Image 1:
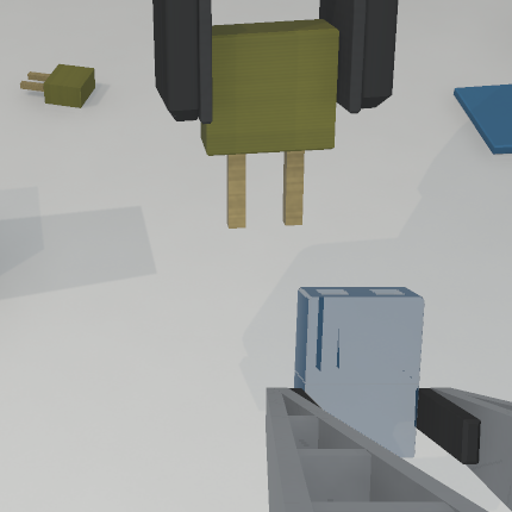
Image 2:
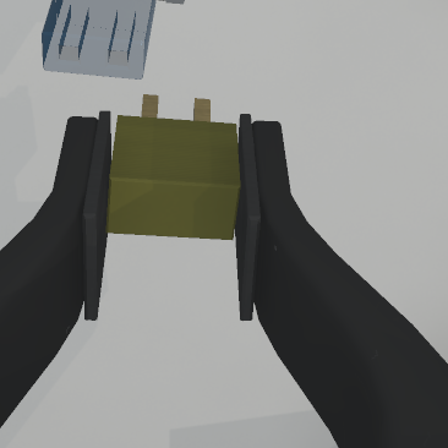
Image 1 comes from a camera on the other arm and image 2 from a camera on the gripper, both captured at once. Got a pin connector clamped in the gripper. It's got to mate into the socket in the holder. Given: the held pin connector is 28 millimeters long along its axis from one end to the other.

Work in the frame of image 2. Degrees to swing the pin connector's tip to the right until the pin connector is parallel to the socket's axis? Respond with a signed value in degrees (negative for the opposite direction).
2
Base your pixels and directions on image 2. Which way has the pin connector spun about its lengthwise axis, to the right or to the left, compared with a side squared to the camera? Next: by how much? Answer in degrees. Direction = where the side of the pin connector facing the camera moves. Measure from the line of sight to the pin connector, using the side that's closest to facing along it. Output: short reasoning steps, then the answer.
Across its tip, its midline runs from [142, 100] to [209, 105]
Square to the camera, that would run from [142, 102] to [209, 104]
So it's rolled about 3° to the right
Answer: Right, 3°
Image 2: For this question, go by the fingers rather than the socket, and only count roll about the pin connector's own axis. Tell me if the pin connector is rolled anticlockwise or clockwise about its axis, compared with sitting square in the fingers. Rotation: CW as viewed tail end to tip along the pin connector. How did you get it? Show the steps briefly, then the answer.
Across its tip, its midline runs from [142, 100] to [209, 105]
Square in the fingers, that would run from [142, 102] to [209, 104]
So it's rolled about 3° clockwise
Answer: Clockwise
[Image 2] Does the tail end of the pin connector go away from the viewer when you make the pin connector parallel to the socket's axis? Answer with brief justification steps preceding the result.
Tip at [176, 103]
20 mm back along its center line: [173, 177]
If it were straight, that would be at [163, 200]
The difference has a component of 21.9 px toward the viewer
At about 4.83 px/mm, that's 21.9 / 4.83 = 4.5 mm
Its tail end leans asin(4.5 / 20) = 13° that way, so its tip points away from the viewer
Answer: Yes
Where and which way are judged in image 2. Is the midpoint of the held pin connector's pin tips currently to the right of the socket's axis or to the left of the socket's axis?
Right
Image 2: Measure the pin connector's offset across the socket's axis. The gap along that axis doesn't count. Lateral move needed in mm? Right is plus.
-14.3 mm
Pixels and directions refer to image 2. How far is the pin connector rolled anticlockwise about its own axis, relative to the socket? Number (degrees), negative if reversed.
-1
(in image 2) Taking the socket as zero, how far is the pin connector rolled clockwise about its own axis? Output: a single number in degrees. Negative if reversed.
1
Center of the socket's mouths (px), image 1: [359, 291]
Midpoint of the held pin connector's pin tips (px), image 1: [264, 223]
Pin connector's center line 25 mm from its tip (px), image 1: [266, 46]
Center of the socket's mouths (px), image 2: [92, 57]
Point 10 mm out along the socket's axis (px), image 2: [82, 99]
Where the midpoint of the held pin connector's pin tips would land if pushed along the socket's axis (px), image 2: [181, 60]
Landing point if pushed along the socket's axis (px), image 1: [261, 293]
